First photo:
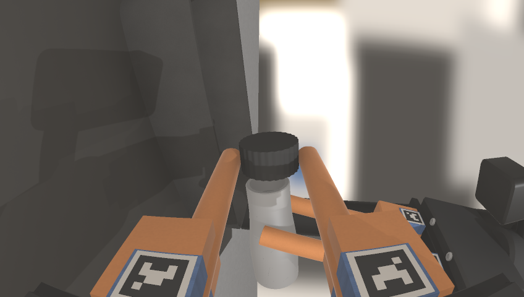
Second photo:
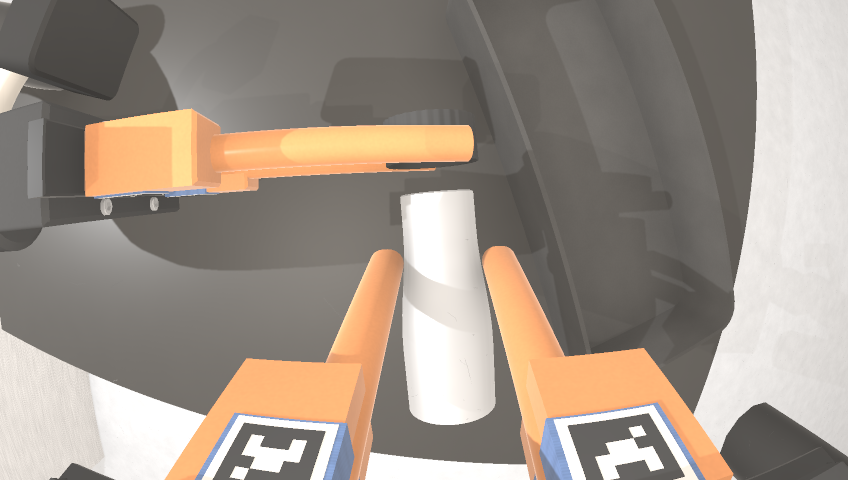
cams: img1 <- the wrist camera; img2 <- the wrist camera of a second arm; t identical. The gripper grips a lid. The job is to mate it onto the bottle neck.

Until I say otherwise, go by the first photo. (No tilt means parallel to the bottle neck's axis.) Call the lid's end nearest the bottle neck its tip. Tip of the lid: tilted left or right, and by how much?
Left by 1.5°
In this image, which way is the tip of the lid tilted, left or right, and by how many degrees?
Left, 1.5 degrees
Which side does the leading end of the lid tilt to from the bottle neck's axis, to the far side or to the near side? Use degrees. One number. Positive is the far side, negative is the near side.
0.3
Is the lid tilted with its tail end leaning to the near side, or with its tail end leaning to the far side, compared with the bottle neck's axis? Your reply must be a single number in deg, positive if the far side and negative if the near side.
-0.3
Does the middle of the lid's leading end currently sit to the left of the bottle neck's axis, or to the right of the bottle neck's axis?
Right
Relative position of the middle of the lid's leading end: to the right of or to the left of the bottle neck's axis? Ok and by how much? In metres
Right, 0.0022 m
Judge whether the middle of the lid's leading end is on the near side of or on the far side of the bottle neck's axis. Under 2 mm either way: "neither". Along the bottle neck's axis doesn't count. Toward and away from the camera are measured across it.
neither
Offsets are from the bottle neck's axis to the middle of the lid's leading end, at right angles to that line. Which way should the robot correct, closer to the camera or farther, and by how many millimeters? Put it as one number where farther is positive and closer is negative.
+1.2 mm
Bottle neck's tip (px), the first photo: (267, 182)
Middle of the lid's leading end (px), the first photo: (270, 167)
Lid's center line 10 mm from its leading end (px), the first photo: (269, 148)
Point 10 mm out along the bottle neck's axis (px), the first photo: (265, 165)
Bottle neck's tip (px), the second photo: (436, 193)
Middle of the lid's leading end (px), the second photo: (432, 163)
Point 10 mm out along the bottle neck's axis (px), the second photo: (433, 162)
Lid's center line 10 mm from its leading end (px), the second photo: (429, 132)
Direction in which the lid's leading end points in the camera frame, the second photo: [0.08, 0.99, 0.08]
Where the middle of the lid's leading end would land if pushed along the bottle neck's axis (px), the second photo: (434, 192)
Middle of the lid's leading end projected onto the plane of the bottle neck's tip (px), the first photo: (271, 182)
